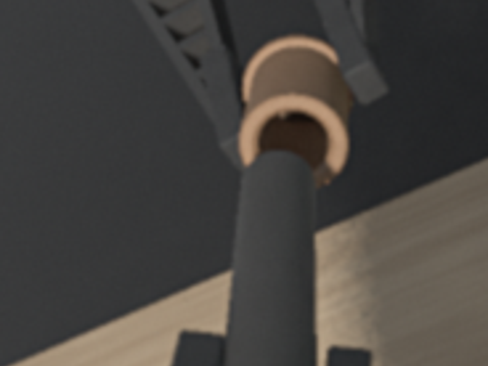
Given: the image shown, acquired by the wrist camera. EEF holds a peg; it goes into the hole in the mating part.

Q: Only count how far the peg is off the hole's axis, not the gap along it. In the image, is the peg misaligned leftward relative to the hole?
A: Yes

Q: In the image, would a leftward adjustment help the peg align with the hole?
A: No

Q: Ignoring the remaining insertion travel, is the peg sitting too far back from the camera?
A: Yes.

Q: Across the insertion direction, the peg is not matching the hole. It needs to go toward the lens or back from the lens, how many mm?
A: Toward the lens, 4.4 mm.

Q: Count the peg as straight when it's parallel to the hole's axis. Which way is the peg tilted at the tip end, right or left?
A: Left
